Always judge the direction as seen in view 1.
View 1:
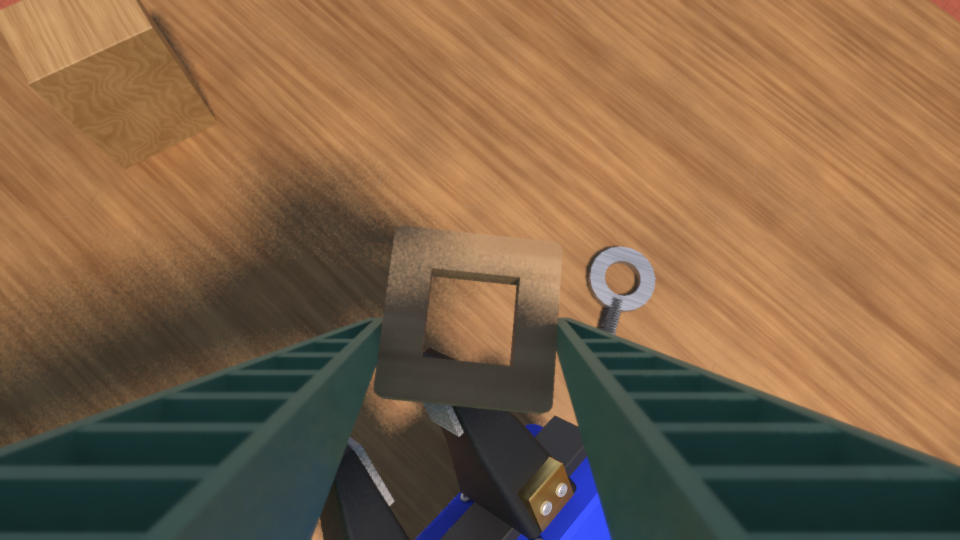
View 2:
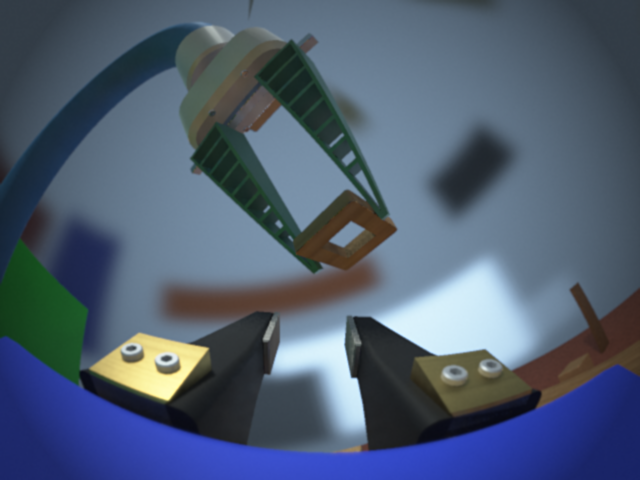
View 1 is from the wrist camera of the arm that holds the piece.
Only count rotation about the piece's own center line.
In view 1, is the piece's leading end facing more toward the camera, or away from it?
Away
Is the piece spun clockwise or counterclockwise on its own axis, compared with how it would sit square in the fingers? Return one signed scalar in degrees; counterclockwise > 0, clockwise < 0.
-5.4
